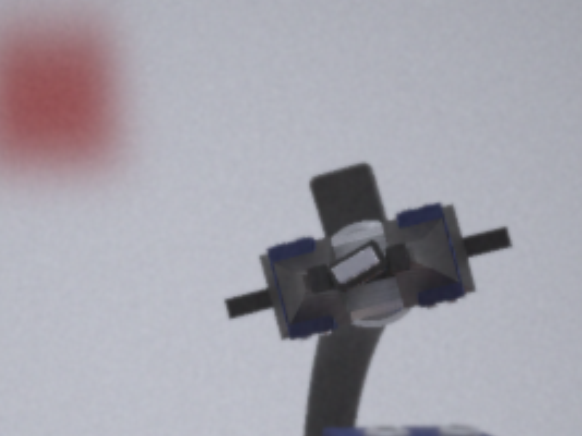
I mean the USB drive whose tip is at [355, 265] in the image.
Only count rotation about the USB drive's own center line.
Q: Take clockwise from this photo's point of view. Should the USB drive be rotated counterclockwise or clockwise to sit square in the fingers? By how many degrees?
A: clockwise, 15°
